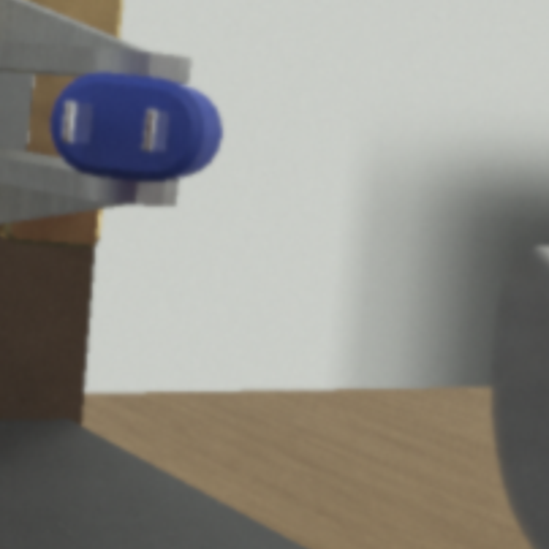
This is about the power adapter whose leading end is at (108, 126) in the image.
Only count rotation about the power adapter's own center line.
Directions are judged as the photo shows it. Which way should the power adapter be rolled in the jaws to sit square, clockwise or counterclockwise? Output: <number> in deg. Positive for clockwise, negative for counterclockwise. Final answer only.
0
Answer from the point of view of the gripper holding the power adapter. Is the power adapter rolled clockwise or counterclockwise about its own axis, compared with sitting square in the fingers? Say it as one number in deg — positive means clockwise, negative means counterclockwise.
0
